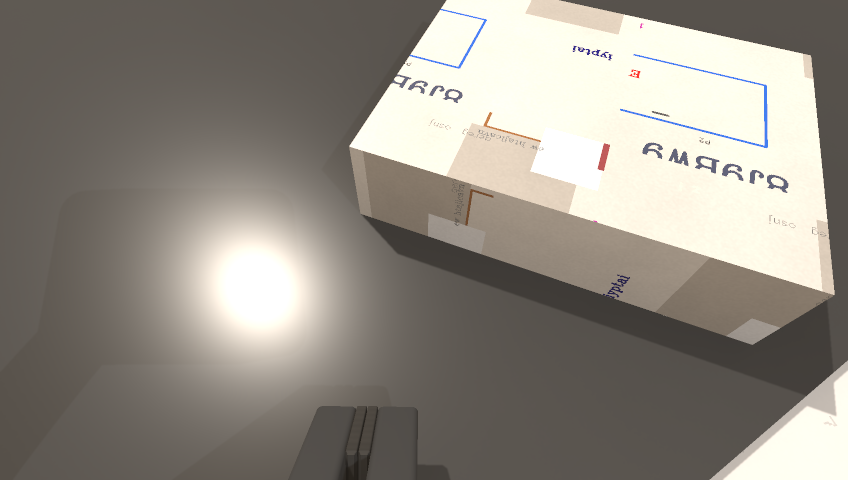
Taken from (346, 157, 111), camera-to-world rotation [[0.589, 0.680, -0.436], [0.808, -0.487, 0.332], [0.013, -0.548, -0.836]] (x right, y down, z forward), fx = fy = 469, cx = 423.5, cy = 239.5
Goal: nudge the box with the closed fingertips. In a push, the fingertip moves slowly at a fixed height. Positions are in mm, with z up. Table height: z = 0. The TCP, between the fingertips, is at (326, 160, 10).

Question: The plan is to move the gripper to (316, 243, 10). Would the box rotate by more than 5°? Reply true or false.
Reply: true
